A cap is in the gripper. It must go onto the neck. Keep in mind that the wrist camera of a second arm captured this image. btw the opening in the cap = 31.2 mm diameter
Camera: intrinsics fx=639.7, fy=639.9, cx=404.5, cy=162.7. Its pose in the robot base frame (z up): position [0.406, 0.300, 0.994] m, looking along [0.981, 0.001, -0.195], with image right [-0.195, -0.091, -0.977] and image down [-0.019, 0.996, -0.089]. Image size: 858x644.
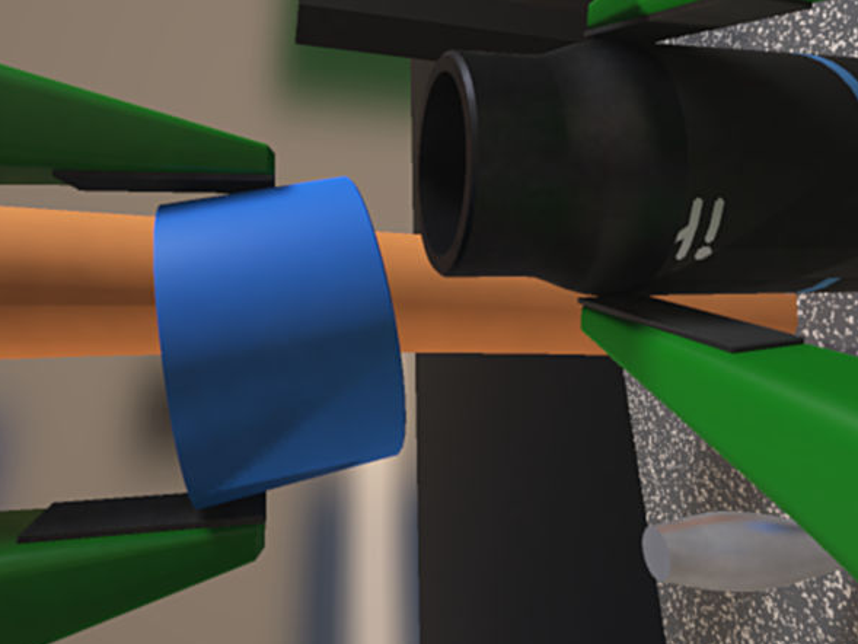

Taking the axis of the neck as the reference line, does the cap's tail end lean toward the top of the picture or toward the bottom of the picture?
Down

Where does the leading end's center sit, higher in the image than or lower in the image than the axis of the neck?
Lower

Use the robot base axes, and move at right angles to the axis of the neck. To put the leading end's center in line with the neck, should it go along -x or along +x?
+x

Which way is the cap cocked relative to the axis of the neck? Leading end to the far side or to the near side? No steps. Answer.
Far side

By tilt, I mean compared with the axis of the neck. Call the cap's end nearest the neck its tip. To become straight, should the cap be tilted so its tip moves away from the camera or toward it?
It should be tilted so its tip moves toward the camera.

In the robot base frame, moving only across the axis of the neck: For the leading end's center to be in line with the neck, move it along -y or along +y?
-y

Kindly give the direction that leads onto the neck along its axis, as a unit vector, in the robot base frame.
[0.01, -0.06, -1.00]

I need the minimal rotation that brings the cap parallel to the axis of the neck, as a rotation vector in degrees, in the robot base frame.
[10, 4, 0]

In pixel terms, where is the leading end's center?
(366, 310)

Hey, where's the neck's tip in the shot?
(439, 163)

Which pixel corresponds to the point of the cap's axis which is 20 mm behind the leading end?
(208, 343)

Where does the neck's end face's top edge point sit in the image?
(439, 58)

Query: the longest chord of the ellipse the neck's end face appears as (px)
218 px

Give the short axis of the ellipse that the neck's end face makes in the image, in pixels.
56 px

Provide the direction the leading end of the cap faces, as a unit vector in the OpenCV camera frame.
[0.96, -0.14, 0.25]

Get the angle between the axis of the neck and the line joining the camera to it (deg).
75°

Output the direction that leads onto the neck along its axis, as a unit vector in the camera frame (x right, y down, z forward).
[0.98, 0.03, 0.20]

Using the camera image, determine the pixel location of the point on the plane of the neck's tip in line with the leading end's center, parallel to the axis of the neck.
(437, 308)
